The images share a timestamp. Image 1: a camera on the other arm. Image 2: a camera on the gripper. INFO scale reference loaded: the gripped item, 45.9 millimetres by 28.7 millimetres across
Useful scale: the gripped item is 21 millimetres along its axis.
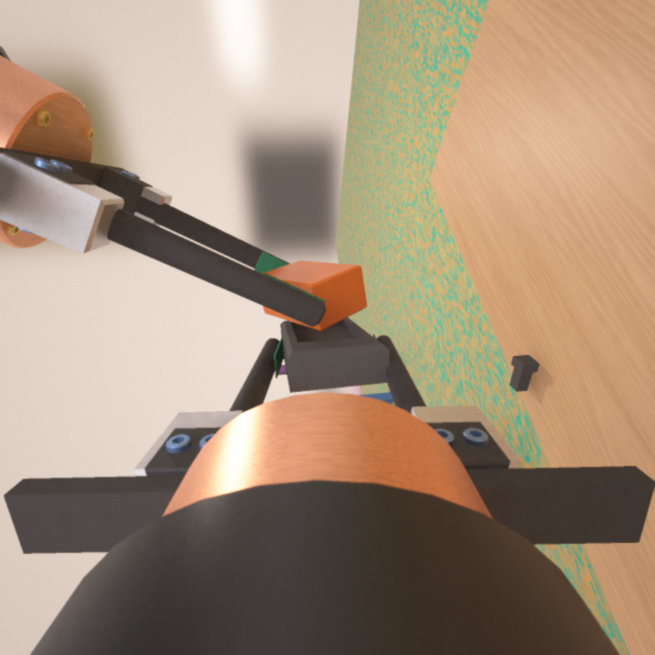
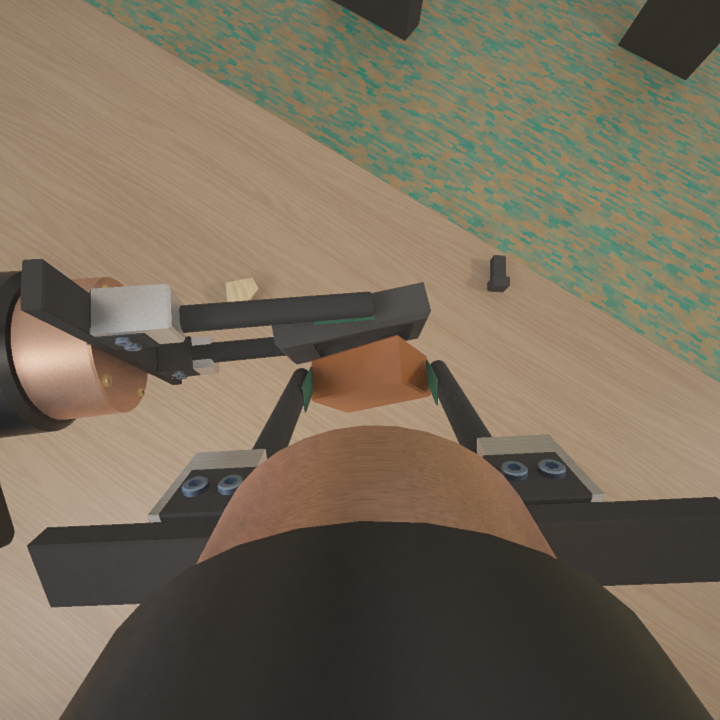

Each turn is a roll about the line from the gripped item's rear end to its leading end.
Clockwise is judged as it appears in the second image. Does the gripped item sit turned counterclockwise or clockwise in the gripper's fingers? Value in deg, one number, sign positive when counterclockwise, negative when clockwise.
30
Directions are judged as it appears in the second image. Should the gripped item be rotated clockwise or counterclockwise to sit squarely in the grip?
Clockwise
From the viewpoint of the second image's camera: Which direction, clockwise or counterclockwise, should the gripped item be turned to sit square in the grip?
Clockwise
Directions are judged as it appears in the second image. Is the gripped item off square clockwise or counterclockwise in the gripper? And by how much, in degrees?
Counterclockwise, 30°
